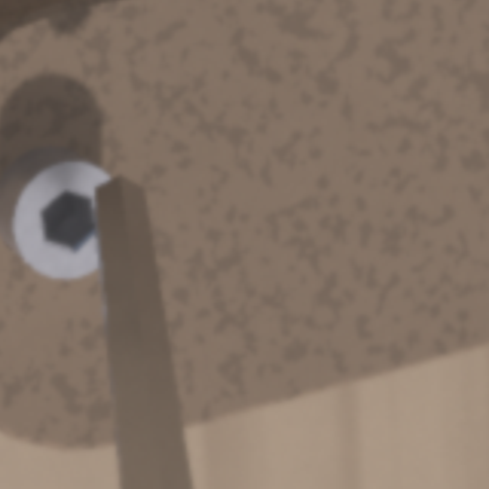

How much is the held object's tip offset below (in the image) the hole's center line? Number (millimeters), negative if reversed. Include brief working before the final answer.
Tip at (118, 200), hole at (69, 220)
Gap along the axis ≈ 4.3 mm
Pushed straight in, it lands at (91, 181)
Its miss has a component of 37.3 px toward the top of the picture
Scale that way ≈ 17.5 px/mm
Offset = 37.3 / 17.5 = 2.1 mm
Final answer: -2.1

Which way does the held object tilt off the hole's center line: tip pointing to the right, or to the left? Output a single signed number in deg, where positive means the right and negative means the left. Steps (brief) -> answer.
Tip at (118, 200)
20 mm back along its center line: (143, 393)
If it were straight, that would be at (281, 311)
The difference has a component of 126.3 px to the left
At about 20.72 px/mm, that's 126.3 / 20.72 = 6.1 mm
Its tail end leans asin(6.1 / 20) = 18° that way, so its tip points to the right
Final answer: +18

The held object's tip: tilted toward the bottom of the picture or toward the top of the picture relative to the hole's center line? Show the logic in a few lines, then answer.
Tip at (118, 200)
20 mm back along its center line: (143, 393)
If it were straight, that would be at (281, 311)
The difference has a component of 76.8 px toward the bottom of the picture
At about 22.16 px/mm, that's 76.8 / 22.16 = 3.5 mm
Its tail end leans asin(3.5 / 20) = 10° that way, so its tip points toward the top of the picture
Final answer: Up

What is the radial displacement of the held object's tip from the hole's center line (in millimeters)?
2.5 mm
